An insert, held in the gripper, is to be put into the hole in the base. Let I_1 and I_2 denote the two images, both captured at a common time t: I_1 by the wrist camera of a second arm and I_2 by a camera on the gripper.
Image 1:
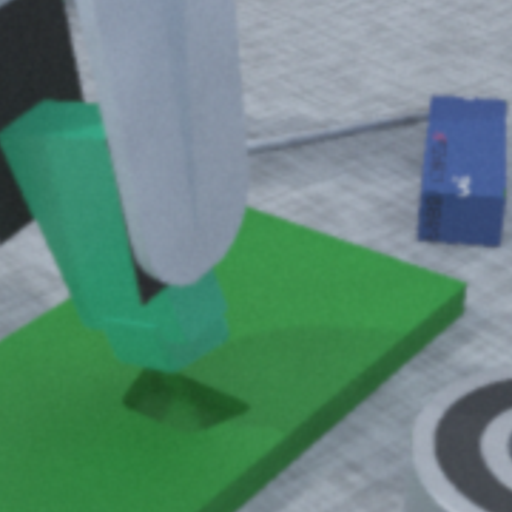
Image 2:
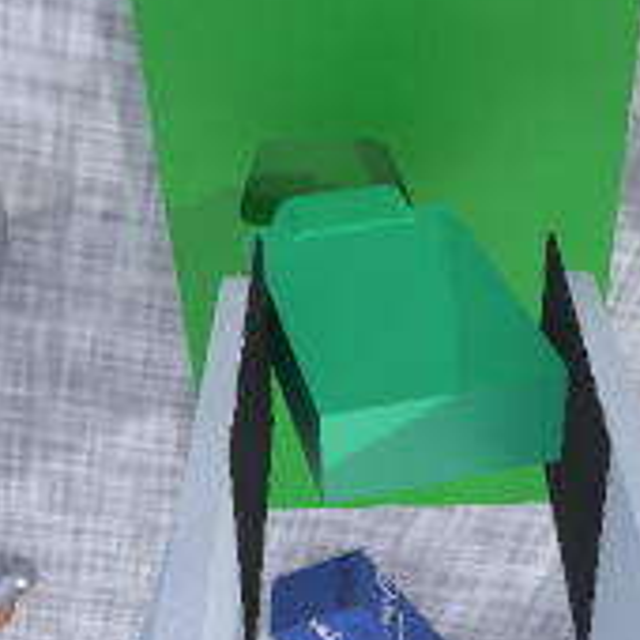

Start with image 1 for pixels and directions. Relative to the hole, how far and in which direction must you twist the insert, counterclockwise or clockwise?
Twist it 2° counterclockwise.
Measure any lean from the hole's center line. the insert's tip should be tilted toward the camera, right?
no
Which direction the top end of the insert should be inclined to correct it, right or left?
It should be inclined to the right.
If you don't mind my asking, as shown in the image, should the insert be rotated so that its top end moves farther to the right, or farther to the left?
Its top end should move 18° farther to the right.
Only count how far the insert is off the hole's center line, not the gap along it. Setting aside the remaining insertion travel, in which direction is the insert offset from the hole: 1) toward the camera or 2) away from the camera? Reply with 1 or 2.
2
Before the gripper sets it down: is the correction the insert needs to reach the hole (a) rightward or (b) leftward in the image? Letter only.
a
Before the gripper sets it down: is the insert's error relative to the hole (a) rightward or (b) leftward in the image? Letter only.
b
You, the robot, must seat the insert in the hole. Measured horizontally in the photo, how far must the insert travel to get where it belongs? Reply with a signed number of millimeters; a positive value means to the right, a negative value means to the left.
+1.5 mm
